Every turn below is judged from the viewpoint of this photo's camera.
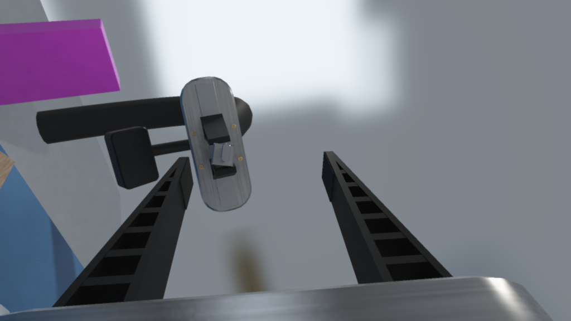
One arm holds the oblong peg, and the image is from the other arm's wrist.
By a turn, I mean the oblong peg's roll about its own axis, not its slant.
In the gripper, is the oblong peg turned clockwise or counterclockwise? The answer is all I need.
Clockwise

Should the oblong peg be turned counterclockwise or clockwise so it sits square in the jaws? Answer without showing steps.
Counterclockwise
